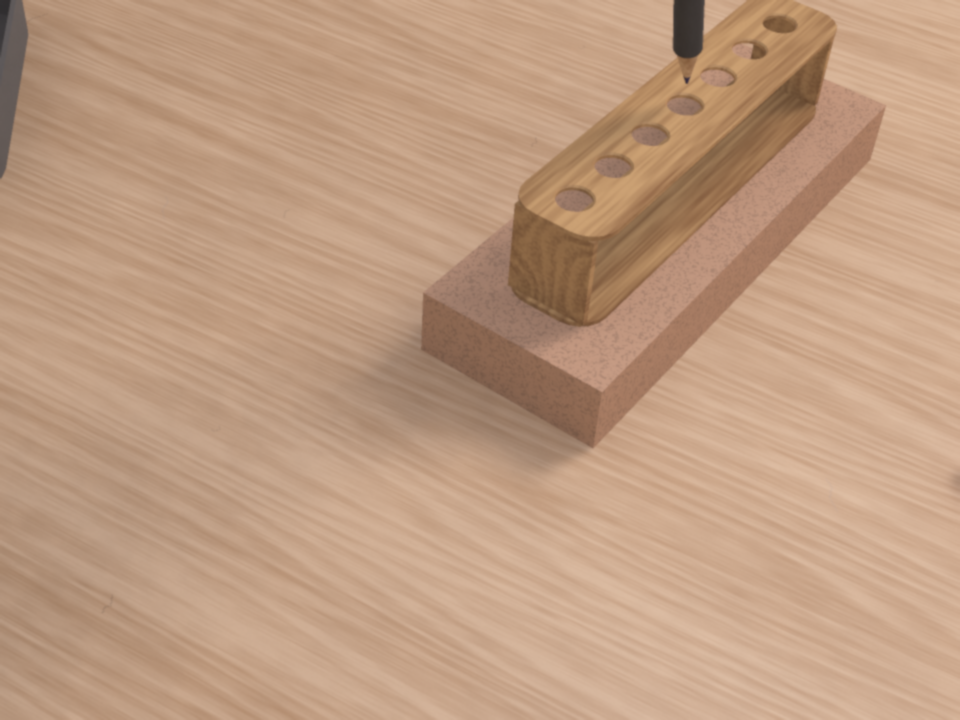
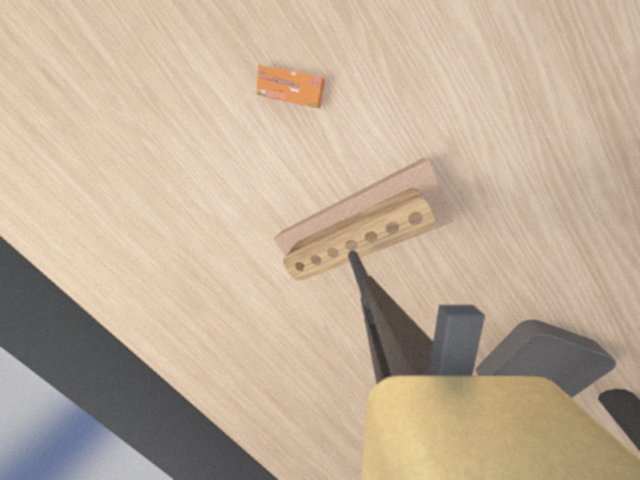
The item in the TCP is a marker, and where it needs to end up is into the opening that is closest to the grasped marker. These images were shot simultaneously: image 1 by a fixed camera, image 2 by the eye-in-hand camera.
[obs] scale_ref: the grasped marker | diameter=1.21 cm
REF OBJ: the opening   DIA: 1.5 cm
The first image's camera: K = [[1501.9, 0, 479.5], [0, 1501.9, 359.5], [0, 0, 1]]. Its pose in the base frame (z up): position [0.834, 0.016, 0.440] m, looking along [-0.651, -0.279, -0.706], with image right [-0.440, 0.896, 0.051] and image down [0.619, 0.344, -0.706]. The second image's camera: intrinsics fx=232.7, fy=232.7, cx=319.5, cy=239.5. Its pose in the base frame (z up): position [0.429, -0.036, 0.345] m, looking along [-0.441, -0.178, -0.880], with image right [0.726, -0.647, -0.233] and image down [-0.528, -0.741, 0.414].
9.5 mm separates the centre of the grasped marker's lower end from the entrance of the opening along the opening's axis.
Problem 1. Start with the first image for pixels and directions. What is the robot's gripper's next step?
Tilt the marker's rear end 5.6° right and 15.7° farther from the camera, pivoting on its leading end. Move the marker 1.2 mm closer to the camera. Then push it straight in.
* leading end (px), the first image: [686, 83]
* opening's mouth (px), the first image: [684, 103]
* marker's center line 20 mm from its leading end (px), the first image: [687, 49]
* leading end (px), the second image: [350, 249]
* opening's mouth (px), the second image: [351, 245]
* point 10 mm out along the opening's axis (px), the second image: [350, 248]
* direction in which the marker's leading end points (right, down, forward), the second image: [0.00, -0.27, 0.96]
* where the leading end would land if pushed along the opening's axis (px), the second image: [351, 246]
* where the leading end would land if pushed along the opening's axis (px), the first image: [683, 102]
